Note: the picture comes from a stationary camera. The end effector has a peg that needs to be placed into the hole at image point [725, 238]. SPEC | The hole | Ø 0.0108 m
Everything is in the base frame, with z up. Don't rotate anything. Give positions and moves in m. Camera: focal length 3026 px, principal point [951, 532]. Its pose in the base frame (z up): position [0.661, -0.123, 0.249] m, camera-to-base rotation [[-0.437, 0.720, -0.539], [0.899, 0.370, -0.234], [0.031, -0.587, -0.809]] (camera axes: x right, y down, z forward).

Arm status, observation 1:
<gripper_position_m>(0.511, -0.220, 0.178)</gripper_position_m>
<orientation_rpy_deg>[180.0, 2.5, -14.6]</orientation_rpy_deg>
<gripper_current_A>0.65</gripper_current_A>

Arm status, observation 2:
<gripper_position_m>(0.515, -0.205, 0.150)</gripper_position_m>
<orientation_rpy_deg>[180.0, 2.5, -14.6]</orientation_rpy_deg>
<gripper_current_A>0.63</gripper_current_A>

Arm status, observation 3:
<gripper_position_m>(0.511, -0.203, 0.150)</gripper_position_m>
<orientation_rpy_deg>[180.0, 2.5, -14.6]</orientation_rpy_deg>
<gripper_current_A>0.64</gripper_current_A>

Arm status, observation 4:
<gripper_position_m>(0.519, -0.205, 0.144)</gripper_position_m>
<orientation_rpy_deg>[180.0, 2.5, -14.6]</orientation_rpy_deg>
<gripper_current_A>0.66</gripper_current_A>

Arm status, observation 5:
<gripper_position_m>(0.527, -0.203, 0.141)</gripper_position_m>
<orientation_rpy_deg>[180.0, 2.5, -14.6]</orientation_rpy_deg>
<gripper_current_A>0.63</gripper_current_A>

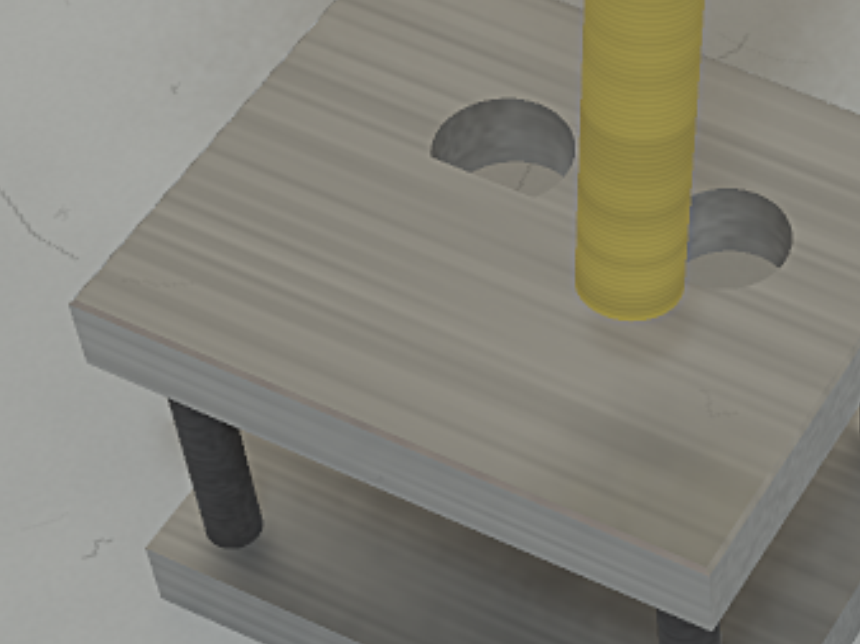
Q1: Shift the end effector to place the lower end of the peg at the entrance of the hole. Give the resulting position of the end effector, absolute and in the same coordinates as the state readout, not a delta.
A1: (0.511, -0.204, 0.129)
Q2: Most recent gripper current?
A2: 0.63 A
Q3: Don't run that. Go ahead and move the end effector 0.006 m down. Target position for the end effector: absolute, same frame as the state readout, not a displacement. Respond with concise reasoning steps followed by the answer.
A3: Now at (0.527, -0.203, 0.141)
Move by (0.000, 0.000, -0.006)
x: 0.527 + 0.000 = 0.527
y: -0.203 + 0.000 = -0.203
z: 0.141 - 0.006 = 0.135
Answer: (0.527, -0.203, 0.135)
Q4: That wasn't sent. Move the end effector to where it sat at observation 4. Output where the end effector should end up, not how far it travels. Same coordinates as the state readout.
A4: (0.519, -0.205, 0.144)
